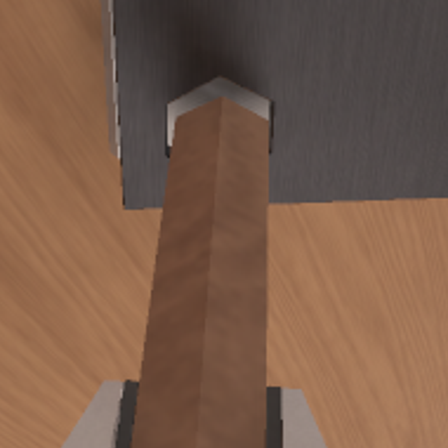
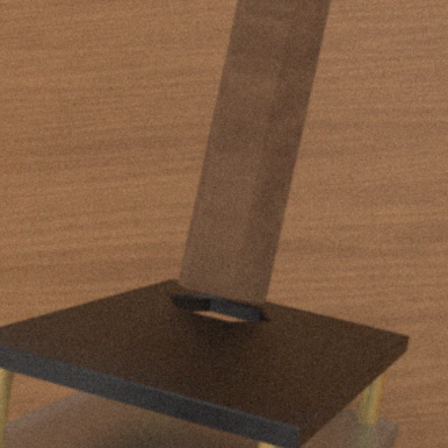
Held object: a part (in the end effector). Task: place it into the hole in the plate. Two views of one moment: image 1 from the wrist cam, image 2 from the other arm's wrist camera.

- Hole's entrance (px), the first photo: (219, 129)
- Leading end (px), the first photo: (221, 140)
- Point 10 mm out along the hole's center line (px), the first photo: (223, 156)
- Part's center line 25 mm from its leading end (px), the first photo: (216, 213)
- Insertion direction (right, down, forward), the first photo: [-0.09, -0.63, 0.77]
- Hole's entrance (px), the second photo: (220, 307)
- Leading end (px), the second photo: (220, 293)
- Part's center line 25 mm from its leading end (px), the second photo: (242, 191)
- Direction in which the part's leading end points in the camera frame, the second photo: [-0.21, 0.98, 0.04]
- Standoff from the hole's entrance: 0.004 m
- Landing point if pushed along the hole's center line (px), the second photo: (218, 307)
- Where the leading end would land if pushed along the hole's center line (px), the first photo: (220, 131)
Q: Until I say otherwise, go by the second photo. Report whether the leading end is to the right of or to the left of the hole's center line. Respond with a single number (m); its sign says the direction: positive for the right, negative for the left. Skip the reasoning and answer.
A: -0.001
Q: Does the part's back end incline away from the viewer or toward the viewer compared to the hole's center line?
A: Away
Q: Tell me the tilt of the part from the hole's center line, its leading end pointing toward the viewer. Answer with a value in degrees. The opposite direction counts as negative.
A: 7
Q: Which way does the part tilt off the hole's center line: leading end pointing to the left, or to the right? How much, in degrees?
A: Left, 2°
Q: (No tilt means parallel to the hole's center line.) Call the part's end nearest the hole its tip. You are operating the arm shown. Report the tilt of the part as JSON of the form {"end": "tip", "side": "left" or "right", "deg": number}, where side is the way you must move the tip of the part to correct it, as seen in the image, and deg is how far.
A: {"end": "tip", "side": "right", "deg": 2}
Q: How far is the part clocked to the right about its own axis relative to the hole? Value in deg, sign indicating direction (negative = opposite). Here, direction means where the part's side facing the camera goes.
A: 0
